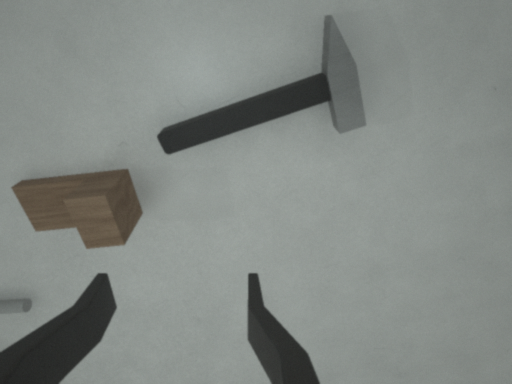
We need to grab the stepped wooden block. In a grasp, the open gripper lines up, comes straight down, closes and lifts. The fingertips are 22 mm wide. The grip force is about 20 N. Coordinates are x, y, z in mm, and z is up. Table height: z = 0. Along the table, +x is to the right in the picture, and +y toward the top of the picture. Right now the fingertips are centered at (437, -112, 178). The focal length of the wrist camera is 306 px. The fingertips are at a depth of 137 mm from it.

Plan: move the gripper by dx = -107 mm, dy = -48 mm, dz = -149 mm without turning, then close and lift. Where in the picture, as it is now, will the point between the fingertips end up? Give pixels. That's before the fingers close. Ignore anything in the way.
(104, 209)

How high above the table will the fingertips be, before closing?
29 mm

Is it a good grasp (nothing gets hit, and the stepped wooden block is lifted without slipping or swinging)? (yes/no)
yes
